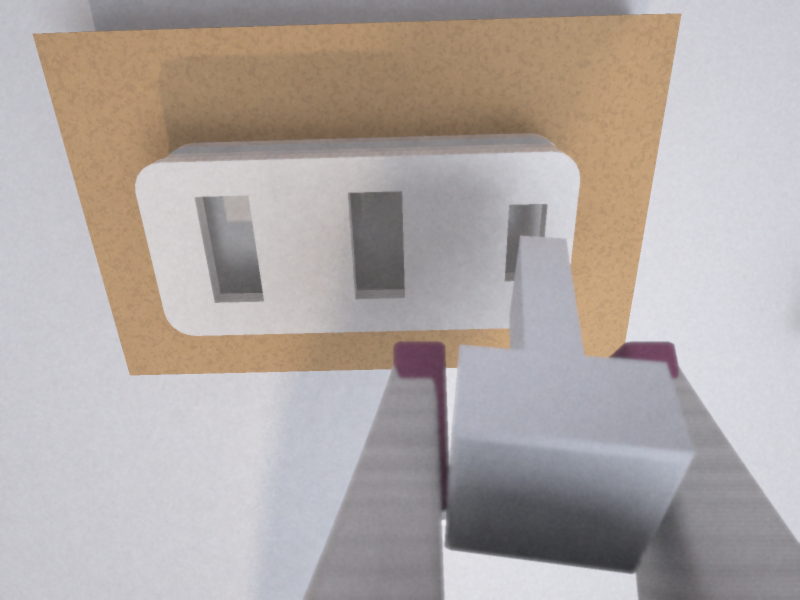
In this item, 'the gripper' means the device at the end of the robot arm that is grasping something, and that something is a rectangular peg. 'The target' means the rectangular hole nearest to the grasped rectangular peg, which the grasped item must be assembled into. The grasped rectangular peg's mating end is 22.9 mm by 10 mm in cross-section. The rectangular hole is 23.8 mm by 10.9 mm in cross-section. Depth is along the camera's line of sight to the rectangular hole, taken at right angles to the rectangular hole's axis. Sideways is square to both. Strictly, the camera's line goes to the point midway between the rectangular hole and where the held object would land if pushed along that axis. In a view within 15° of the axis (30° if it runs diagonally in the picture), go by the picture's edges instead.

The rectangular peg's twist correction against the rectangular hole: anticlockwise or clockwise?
The twist correction is anticlockwise.

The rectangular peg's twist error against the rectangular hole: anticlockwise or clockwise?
The twist error is clockwise.

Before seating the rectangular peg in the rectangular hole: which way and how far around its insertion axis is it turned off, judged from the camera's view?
clockwise 2°

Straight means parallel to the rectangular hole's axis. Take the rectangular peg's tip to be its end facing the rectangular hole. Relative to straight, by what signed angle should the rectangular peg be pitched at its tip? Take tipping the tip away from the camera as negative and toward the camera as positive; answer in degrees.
-6°

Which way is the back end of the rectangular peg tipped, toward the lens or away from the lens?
Away from the lens

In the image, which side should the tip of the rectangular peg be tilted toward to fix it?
Left

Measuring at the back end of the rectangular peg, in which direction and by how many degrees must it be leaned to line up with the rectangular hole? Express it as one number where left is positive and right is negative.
-13°

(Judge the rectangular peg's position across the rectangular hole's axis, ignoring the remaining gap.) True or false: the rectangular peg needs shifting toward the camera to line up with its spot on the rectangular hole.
False

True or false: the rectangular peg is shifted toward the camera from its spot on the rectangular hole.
True

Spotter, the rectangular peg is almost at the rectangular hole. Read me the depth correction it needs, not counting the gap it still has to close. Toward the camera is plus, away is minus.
-5.9 mm

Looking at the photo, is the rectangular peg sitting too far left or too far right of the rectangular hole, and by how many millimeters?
Too far left, 1.7 mm

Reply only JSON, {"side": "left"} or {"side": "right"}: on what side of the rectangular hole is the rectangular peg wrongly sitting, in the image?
{"side": "left"}

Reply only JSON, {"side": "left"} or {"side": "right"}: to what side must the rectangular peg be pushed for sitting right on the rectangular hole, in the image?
{"side": "right"}
